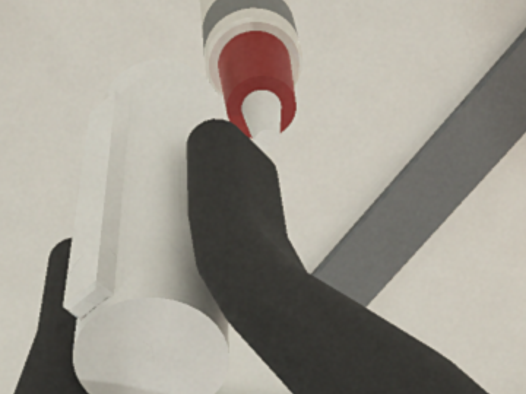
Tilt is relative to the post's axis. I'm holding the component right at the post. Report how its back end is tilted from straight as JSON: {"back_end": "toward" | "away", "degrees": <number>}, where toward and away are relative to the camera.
{"back_end": "away", "degrees": 3}
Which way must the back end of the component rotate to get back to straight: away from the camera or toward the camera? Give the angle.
Toward the camera, 3°
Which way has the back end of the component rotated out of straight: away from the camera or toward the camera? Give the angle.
Away from the camera, 3°
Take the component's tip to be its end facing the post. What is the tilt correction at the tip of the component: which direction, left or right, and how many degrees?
Left, 2°
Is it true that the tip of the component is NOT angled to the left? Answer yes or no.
yes
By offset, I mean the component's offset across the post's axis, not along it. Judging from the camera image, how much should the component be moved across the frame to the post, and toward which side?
14 mm toward the right
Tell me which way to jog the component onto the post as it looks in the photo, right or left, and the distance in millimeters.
Right, 14 millimeters
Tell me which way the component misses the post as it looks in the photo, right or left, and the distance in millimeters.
Left, 14 millimeters
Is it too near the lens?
Yes
